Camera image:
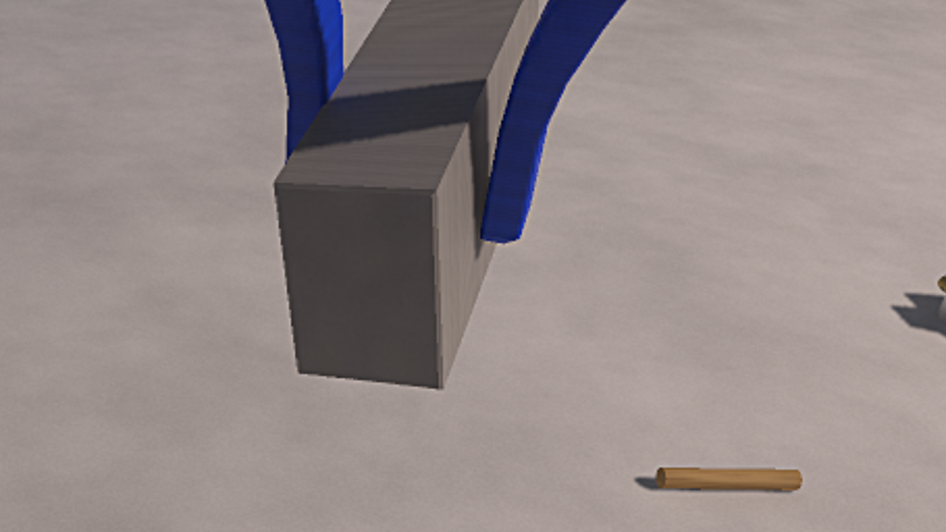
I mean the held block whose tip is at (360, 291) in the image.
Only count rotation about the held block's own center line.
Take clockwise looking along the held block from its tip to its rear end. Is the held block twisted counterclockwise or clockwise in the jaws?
counterclockwise
